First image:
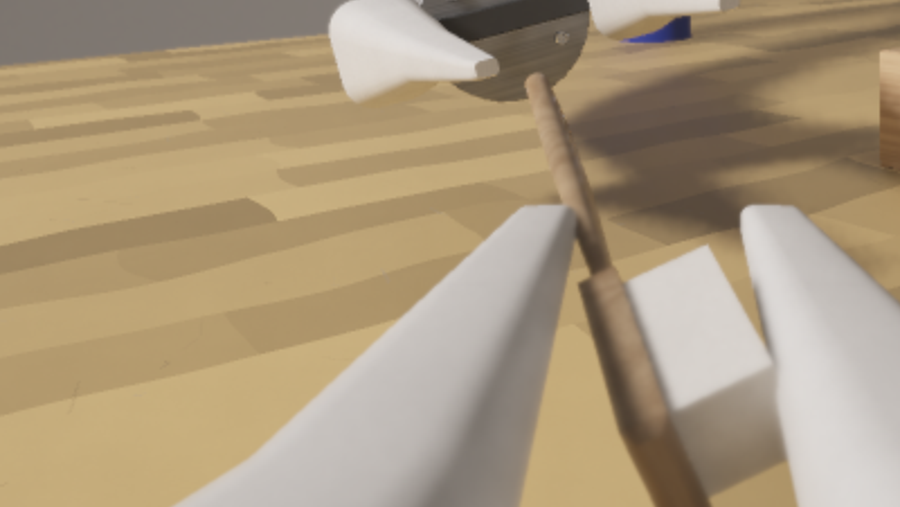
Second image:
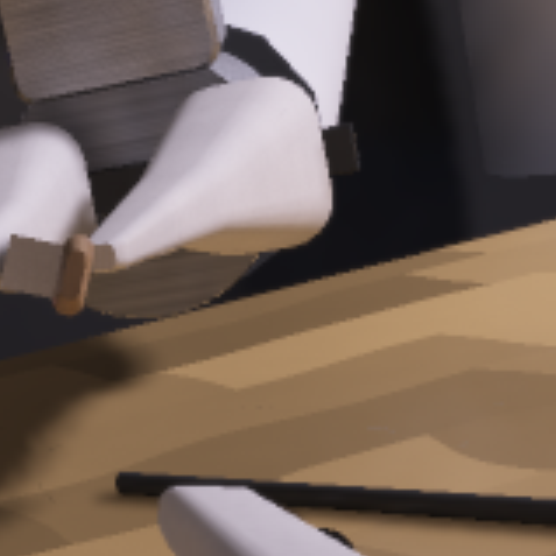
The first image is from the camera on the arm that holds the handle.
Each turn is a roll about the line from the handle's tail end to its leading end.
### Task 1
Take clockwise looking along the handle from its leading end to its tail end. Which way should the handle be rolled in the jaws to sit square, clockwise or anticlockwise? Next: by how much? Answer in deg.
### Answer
anticlockwise, 21 degrees
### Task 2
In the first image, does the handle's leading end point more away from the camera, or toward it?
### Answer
away
